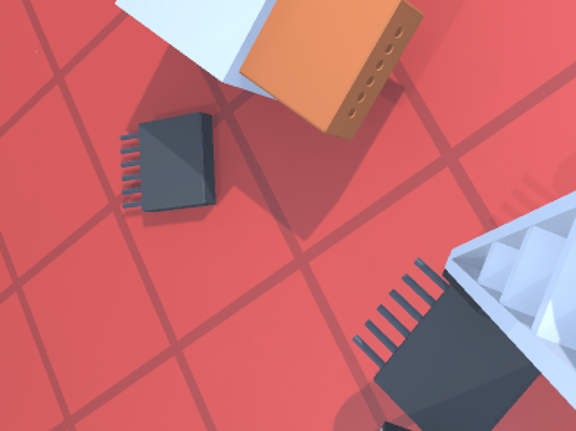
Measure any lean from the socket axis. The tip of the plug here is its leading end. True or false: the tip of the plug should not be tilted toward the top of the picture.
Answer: True

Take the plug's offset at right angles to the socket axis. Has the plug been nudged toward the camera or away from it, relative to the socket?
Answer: Toward it

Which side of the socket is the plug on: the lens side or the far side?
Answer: the lens side

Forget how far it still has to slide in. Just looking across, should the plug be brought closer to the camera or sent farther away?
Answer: farther away

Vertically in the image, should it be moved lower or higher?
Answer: Higher

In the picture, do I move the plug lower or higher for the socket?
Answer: Move it higher in the picture.
